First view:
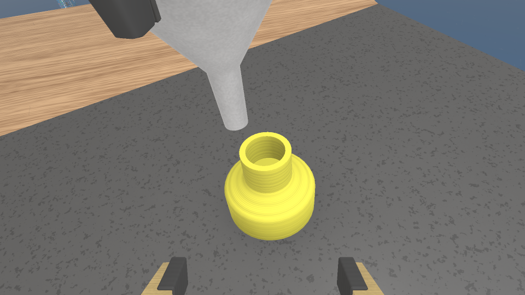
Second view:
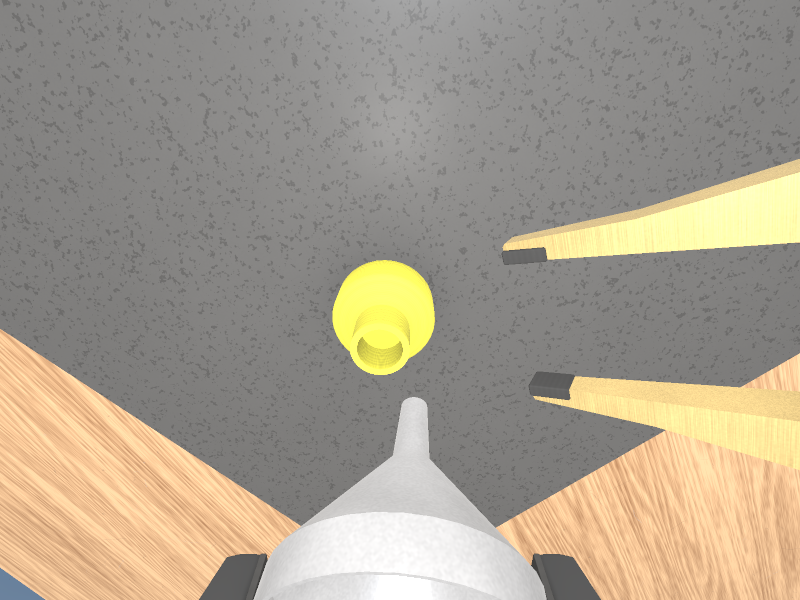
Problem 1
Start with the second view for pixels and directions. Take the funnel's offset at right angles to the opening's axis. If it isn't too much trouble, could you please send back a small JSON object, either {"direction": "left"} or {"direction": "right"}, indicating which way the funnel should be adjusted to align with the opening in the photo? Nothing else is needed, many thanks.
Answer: {"direction": "left"}
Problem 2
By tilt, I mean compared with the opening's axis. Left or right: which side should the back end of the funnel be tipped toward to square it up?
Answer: Right
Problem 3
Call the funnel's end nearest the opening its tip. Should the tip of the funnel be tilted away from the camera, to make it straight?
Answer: Yes
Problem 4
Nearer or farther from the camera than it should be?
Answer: farther
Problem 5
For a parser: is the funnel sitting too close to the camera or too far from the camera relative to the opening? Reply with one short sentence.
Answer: It is too far from the camera.
